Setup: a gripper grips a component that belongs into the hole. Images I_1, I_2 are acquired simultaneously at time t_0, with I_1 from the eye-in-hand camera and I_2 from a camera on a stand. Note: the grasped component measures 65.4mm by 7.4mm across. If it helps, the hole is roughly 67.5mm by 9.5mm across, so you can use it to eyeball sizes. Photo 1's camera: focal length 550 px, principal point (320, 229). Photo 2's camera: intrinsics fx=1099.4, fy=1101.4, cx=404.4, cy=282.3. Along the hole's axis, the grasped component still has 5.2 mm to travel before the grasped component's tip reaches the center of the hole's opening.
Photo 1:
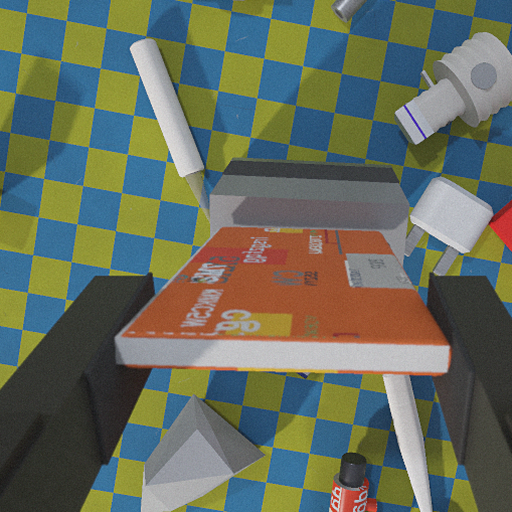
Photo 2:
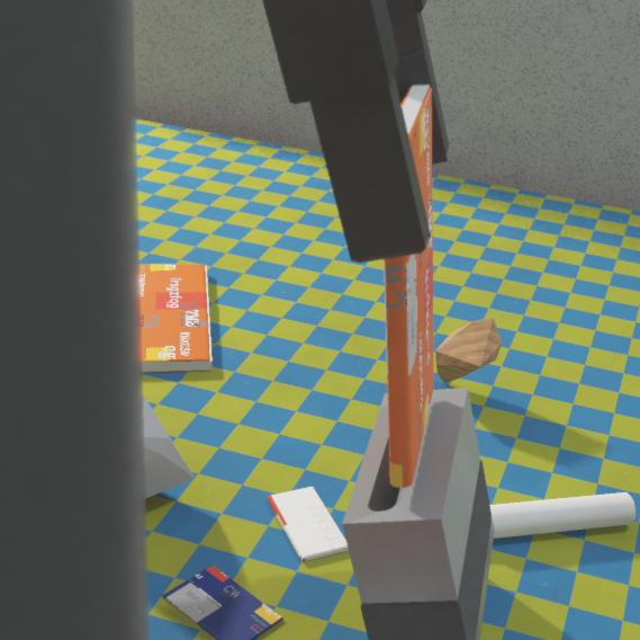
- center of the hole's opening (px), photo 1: (308, 247)
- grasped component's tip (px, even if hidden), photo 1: (300, 237)
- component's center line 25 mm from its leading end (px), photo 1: (299, 252)
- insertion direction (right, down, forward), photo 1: [0.00, -0.34, 0.94]
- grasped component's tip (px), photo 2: (413, 432)
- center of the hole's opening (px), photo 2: (397, 451)
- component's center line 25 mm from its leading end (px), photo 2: (412, 369)
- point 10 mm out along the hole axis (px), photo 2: (391, 427)
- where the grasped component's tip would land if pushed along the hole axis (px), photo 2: (416, 444)
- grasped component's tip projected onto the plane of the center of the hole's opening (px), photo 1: (301, 233)
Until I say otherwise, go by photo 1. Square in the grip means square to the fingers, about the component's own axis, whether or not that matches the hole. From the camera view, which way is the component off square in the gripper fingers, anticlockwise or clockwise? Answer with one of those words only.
clockwise
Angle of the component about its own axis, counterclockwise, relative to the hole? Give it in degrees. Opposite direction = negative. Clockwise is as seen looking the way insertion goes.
1
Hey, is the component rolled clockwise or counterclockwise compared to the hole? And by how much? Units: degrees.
1° counterclockwise
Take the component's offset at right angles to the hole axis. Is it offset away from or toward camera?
Toward
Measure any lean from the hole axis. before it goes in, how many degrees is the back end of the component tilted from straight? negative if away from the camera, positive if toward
+9°
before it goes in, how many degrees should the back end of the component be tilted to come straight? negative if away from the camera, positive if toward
-9°
